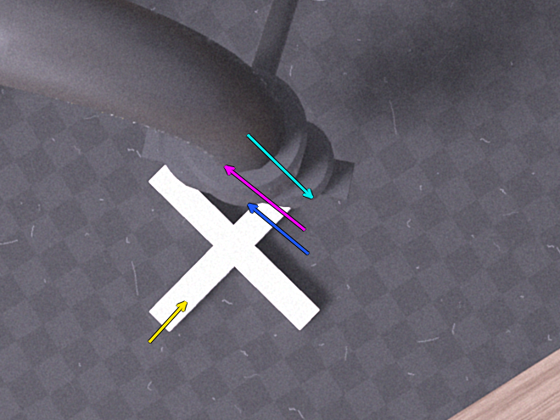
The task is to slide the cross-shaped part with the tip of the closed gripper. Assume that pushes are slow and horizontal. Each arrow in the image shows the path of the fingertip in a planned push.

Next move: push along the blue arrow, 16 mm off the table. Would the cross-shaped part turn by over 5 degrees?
Yes.
